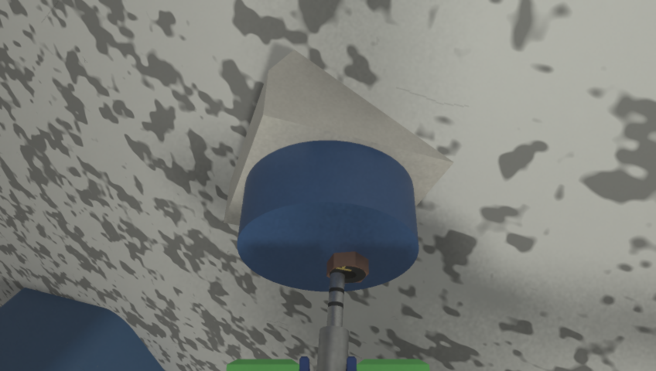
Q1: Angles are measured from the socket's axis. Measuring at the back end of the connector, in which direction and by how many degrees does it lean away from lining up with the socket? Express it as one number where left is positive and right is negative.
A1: +2°
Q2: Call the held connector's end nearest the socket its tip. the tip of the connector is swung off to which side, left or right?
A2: right
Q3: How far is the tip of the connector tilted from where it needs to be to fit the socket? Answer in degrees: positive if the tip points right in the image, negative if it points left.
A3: +2°
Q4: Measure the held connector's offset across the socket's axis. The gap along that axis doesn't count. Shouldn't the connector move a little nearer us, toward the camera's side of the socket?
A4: No
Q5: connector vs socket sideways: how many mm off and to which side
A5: 2.4 mm, left
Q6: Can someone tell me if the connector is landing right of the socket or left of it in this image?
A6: It's landing left of it.
